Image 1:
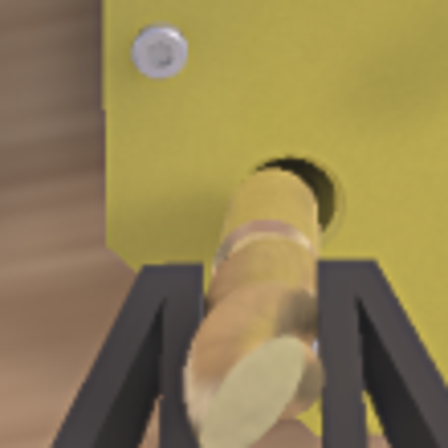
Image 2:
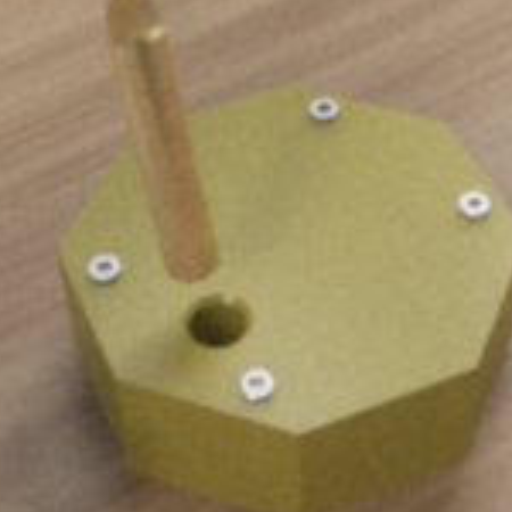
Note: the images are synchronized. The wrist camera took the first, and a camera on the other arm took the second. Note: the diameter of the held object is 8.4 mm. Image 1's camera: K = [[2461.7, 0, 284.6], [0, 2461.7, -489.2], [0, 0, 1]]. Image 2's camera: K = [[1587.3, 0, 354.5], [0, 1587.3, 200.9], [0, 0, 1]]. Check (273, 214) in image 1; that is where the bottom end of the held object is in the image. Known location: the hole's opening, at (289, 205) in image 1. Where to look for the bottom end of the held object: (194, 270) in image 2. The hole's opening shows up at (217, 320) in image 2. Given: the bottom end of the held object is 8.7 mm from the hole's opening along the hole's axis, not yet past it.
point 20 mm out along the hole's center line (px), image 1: (294, 312)
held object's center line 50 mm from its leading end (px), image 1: (263, 297)
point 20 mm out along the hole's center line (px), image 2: (210, 232)
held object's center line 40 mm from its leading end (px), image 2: (133, 25)
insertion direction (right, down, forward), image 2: [-0.01, 0.70, 0.72]
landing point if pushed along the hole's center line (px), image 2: (198, 308)
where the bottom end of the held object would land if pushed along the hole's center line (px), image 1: (271, 171)

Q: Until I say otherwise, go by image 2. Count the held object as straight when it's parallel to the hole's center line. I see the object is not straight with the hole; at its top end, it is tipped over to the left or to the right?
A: It is tipped to the left.

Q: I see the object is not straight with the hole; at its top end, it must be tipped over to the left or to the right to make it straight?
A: It must be tipped to the right.

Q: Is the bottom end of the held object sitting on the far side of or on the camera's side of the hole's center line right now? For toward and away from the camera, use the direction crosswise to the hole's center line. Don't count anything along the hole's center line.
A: far side

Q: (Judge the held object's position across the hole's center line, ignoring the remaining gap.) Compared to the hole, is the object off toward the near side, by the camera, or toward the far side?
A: Toward the far side, 2.9 mm.

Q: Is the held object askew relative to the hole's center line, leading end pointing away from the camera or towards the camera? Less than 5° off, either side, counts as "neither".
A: towards

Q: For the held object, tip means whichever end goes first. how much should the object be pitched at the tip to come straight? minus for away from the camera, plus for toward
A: -19.5°

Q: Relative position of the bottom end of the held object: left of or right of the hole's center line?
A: left

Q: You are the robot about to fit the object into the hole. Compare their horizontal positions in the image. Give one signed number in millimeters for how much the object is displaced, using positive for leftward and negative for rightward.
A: +2.8 mm

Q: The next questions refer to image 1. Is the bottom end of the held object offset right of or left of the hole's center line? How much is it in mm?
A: left, 1.6 mm

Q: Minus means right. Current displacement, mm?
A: 1.6 mm
